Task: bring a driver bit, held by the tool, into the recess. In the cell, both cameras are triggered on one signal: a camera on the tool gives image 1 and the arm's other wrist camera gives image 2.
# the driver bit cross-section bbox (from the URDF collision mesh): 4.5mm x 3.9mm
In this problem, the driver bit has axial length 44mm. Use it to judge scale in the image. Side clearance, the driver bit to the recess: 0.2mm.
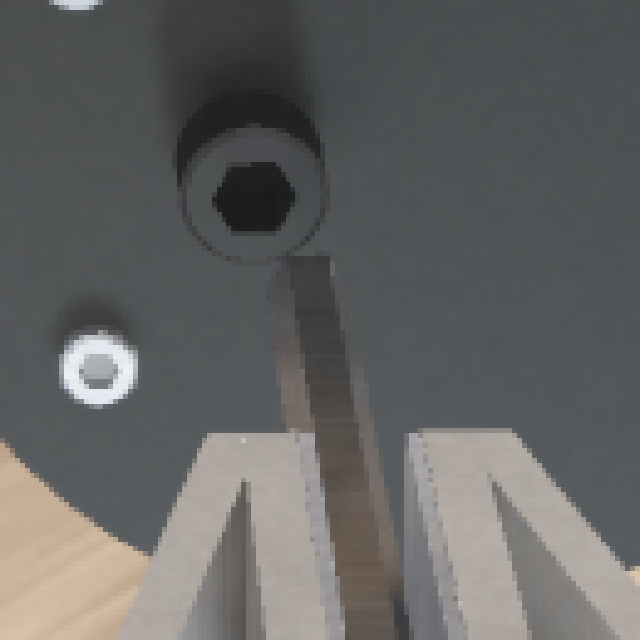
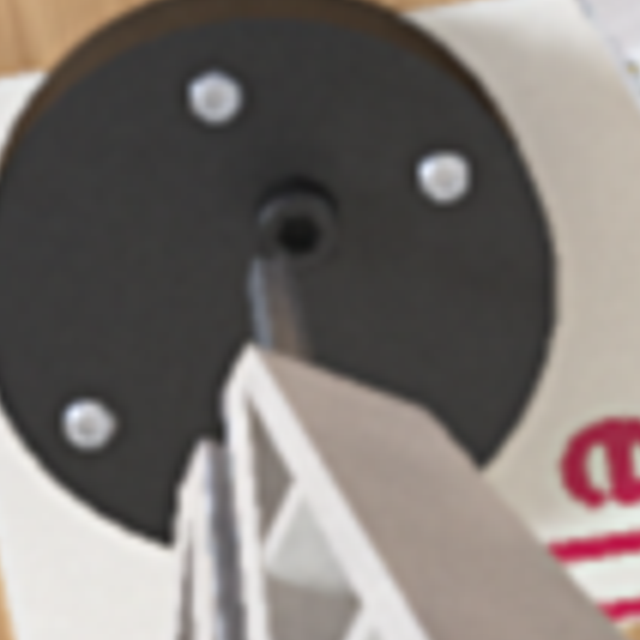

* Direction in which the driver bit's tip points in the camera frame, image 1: [-0.02, -0.23, 0.97]
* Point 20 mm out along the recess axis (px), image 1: (277, 364)
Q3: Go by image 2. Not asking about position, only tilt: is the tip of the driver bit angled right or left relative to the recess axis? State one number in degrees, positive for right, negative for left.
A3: -1.4
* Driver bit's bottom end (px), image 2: (272, 275)
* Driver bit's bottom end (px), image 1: (306, 285)
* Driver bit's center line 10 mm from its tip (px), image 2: (279, 321)
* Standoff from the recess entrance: 6.5 mm
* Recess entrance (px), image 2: (299, 235)
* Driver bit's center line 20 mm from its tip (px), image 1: (334, 455)
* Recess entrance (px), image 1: (254, 198)
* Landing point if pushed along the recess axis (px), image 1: (297, 234)
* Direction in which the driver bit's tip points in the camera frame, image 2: [-0.02, -0.23, 0.97]
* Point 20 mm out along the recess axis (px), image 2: (311, 322)
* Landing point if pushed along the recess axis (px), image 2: (269, 248)
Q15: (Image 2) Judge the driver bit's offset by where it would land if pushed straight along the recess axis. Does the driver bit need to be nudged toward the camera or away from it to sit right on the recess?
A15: Toward it
